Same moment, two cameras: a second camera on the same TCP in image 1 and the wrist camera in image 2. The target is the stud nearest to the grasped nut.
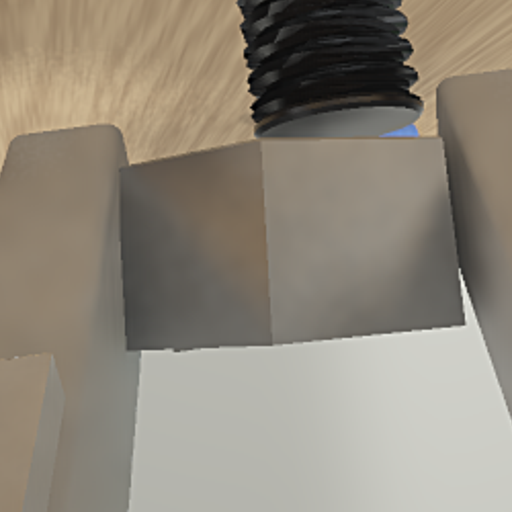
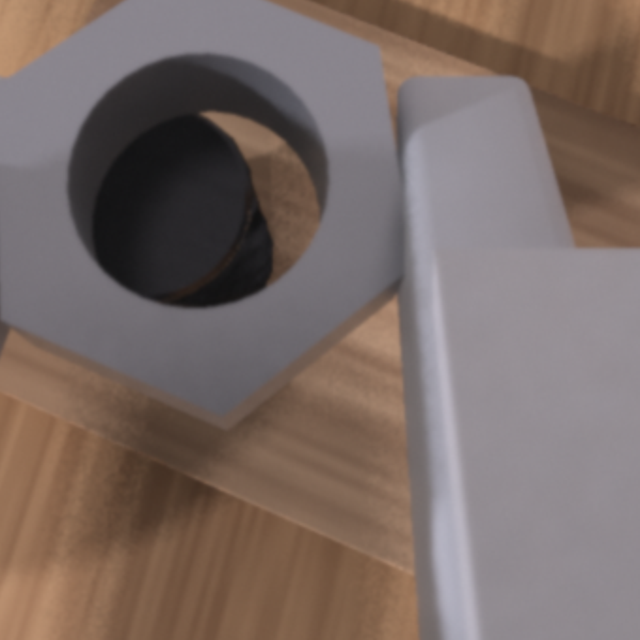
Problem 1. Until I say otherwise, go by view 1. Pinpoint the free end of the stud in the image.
(339, 128)

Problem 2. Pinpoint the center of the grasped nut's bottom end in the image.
(291, 162)

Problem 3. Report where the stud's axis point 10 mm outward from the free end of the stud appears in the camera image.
(353, 219)

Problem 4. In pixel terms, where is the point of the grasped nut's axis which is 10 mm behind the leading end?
(298, 260)

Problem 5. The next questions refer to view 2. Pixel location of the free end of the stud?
(150, 198)

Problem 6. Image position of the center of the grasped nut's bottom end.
(206, 221)

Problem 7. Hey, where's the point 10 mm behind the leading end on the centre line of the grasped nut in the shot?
(202, 196)

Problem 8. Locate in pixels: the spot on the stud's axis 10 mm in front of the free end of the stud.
(134, 177)

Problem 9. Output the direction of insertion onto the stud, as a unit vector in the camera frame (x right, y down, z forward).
[0.00, 0.34, 0.94]

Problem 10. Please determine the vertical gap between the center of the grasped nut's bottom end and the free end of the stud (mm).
3.5

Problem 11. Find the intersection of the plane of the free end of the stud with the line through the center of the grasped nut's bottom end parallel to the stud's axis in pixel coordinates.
(210, 227)

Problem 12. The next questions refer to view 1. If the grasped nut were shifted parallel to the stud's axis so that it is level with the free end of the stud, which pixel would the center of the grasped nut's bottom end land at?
(287, 130)

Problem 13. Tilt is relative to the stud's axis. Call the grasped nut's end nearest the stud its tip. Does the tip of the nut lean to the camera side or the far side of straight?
It leans to the camera side, by 2°.

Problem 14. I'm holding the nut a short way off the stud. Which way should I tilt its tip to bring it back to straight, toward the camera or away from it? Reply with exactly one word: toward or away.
away

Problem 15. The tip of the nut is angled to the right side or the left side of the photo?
It is angled to the right side.

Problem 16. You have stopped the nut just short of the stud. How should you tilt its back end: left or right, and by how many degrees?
Right, 4°

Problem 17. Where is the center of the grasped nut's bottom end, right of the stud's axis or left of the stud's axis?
Left

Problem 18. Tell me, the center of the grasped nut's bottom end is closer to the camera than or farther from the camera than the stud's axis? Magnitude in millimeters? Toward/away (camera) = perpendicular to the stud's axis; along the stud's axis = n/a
2.9 mm closer

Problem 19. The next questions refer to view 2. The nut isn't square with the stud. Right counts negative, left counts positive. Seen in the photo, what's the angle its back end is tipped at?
-4°

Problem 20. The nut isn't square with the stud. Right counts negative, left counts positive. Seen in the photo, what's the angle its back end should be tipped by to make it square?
4°

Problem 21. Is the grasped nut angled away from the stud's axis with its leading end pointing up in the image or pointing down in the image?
Down
